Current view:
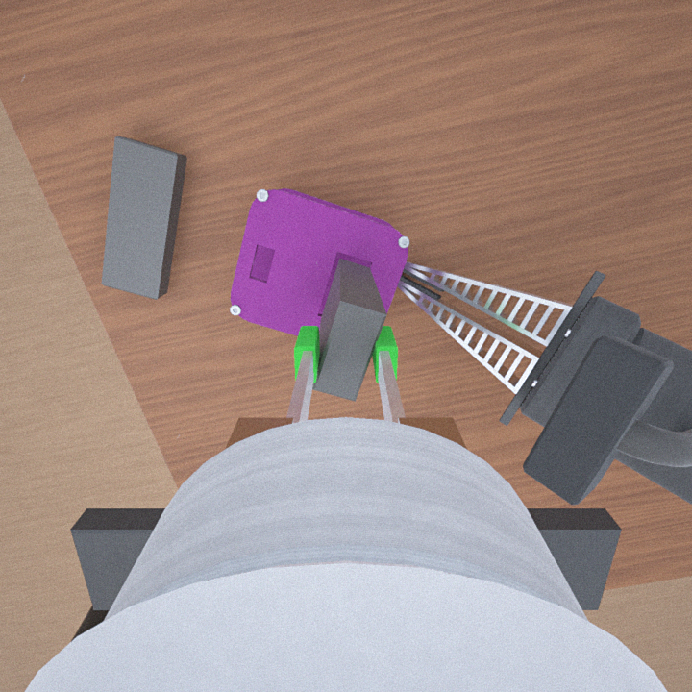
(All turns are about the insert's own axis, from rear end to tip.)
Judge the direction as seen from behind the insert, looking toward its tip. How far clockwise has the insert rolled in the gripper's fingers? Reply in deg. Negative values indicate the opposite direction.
18
